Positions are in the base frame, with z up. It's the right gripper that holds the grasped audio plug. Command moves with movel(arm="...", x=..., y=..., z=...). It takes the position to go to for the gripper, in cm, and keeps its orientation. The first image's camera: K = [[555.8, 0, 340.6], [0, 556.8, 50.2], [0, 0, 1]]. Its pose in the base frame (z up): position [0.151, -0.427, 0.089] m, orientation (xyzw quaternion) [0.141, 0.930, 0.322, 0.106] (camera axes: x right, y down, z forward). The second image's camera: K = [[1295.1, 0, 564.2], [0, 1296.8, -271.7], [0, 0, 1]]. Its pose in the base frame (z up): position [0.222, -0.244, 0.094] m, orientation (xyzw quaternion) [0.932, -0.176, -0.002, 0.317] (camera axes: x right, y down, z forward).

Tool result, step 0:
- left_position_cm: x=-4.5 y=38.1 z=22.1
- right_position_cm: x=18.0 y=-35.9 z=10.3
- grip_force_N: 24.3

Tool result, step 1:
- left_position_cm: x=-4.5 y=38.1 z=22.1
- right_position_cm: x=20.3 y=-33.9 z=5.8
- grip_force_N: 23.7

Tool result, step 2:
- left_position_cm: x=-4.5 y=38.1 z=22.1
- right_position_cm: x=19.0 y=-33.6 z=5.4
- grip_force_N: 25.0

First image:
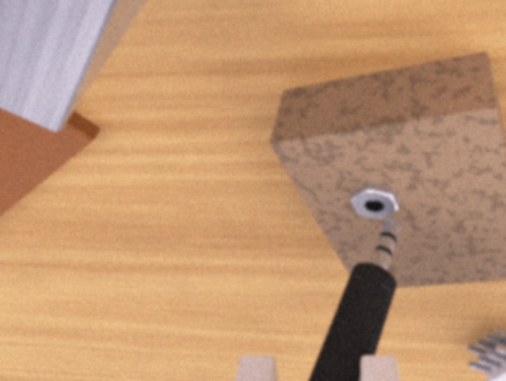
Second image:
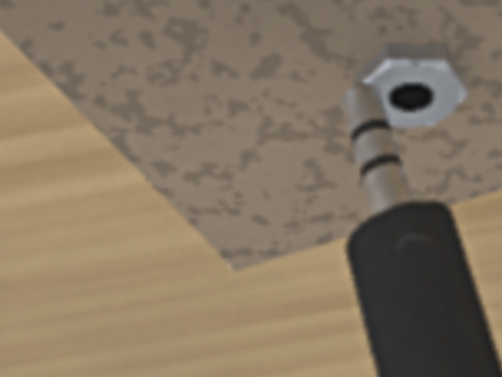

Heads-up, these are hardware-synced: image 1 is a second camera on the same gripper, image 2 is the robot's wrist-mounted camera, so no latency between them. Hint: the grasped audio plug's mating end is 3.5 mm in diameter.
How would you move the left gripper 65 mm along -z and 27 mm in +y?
movel(arm="left", x=-4.5, y=40.8, z=15.6)
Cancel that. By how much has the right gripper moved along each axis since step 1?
x=-1.3 y=0.3 z=-0.4
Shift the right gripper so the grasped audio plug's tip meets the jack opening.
movel(arm="right", x=19.3, y=-34.0, z=5.3)
